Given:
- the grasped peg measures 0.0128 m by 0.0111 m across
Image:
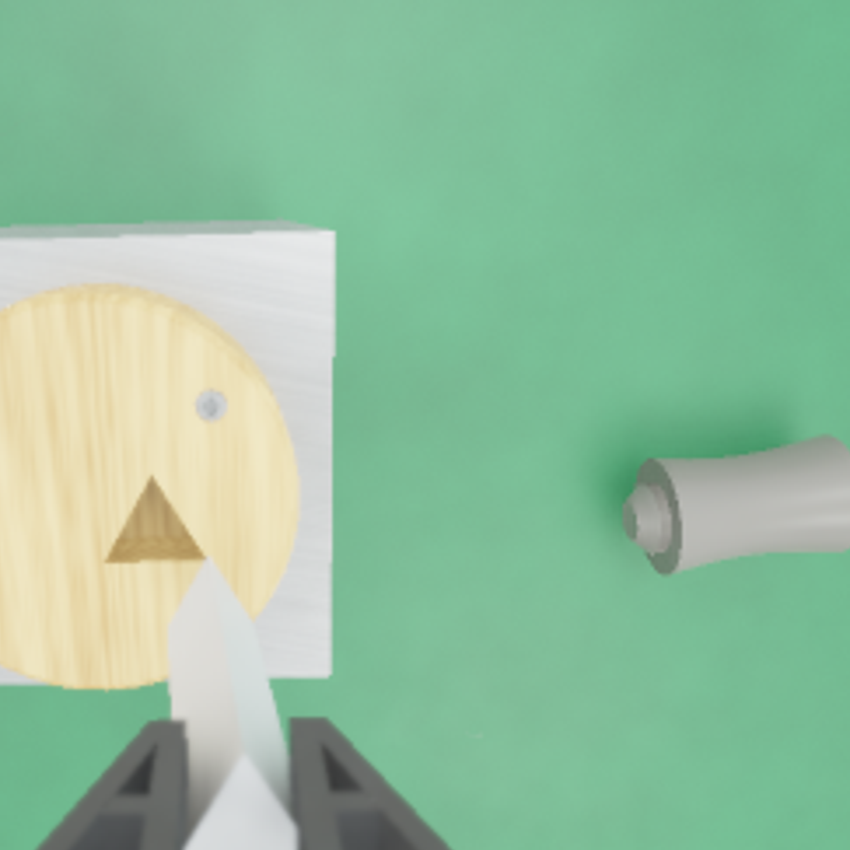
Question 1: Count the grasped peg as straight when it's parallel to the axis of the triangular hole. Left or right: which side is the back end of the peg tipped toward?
Right

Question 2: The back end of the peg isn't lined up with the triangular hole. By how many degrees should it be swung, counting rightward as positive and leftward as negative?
-3°

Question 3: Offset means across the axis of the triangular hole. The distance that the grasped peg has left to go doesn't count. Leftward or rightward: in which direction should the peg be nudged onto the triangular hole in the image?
Leftward

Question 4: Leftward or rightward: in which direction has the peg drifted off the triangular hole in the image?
Rightward

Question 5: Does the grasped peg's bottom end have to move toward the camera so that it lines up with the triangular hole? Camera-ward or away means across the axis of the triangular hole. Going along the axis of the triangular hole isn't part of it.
Yes

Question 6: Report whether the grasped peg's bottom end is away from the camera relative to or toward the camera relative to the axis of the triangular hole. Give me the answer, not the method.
Away

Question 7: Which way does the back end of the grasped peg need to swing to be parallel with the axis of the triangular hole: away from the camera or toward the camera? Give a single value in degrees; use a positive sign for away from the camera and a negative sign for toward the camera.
0
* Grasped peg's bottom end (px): (209, 602)
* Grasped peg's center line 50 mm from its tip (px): (237, 775)
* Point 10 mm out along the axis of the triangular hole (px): (150, 554)
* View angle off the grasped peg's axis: 21°
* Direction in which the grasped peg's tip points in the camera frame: [-0.06, -0.30, 0.95]
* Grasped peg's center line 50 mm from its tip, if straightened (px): (210, 777)
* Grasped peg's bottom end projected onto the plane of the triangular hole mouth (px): (209, 587)
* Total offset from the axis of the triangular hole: 12 mm
